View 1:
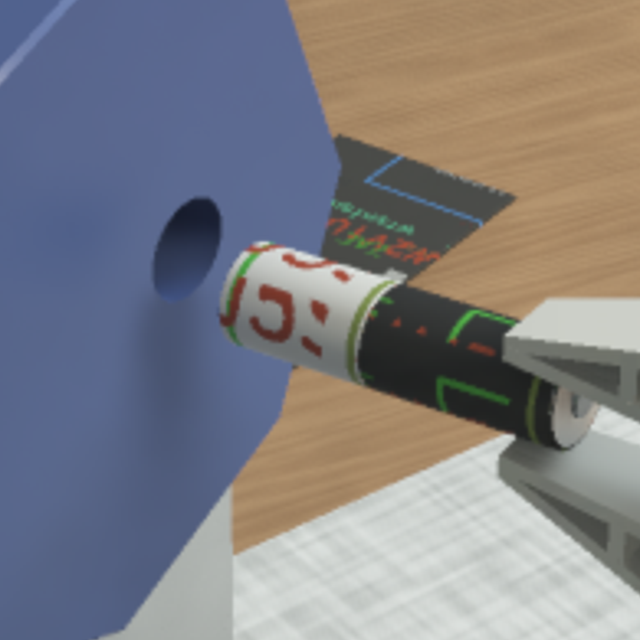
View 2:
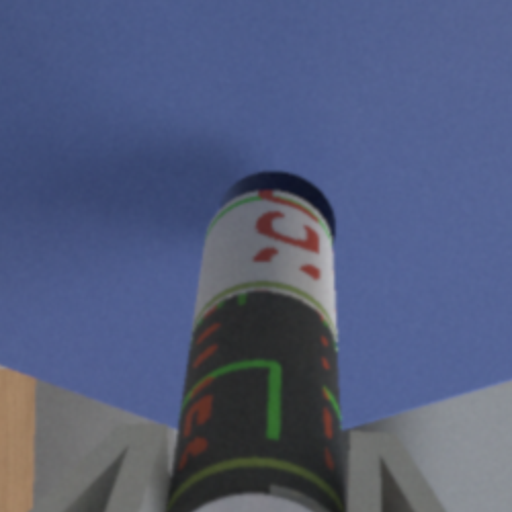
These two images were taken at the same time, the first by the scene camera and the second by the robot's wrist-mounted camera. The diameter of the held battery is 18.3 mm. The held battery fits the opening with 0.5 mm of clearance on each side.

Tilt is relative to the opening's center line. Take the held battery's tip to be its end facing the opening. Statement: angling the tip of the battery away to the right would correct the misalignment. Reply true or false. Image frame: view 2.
true
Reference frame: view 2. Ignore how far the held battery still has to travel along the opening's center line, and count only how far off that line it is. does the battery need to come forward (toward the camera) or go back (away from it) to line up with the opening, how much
back, 5.4 mm
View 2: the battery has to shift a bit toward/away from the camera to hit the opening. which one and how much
away, 5.4 mm
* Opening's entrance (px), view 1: (187, 249)
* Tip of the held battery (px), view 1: (250, 292)
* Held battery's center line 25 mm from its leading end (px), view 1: (372, 331)
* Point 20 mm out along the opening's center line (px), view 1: (281, 284)
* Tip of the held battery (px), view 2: (268, 247)
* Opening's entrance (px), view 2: (275, 226)
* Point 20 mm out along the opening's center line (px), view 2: (265, 288)
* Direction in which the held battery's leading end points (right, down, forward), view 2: [-0.04, -0.53, 0.84]
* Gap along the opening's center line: 17.6 mm
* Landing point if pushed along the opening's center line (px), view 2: (277, 195)
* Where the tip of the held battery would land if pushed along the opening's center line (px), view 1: (167, 261)
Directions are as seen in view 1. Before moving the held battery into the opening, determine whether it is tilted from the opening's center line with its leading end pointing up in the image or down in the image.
Down
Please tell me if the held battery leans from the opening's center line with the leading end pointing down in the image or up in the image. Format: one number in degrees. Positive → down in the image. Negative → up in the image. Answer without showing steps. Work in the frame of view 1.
3
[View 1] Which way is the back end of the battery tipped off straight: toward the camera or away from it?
The back end is tipped toward the camera.
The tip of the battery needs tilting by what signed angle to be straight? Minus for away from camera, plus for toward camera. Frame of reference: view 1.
+2°
